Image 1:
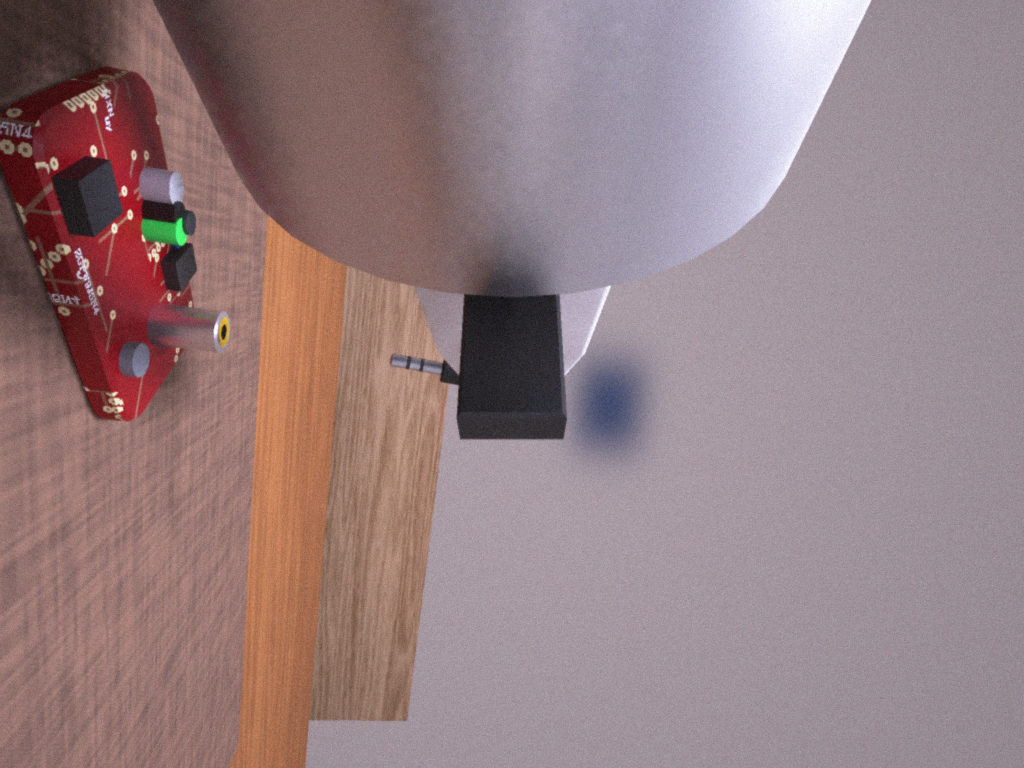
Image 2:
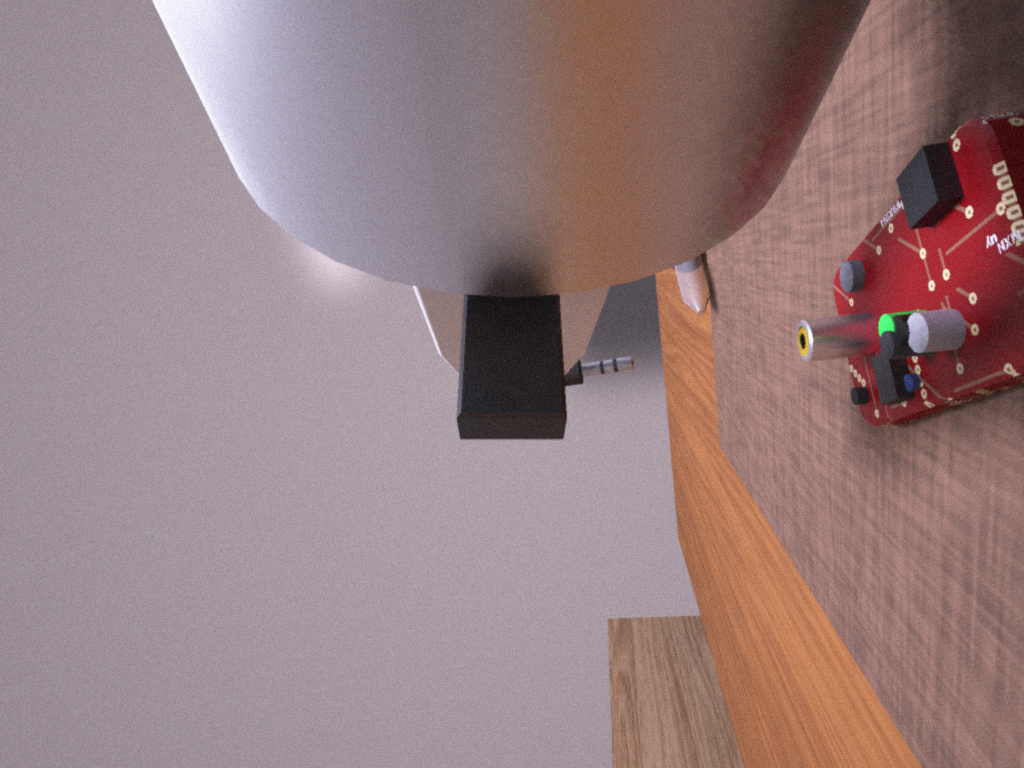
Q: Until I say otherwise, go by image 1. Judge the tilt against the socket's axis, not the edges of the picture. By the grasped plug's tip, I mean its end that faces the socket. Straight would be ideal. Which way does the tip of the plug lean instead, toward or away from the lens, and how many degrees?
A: Toward the lens, 4.5°
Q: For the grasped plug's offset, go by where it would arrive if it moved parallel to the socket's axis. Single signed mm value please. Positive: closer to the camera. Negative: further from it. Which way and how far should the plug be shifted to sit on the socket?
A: 1
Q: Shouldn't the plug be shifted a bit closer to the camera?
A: Yes
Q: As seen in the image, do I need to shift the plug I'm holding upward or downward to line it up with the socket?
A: upward
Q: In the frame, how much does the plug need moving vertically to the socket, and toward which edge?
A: 2 mm, toward the top edge
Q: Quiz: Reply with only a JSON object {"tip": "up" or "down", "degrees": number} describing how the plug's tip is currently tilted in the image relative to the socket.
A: {"tip": "up", "degrees": 4.1}
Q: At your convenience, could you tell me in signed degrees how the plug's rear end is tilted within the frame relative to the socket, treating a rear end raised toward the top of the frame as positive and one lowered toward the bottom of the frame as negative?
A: -4.1°
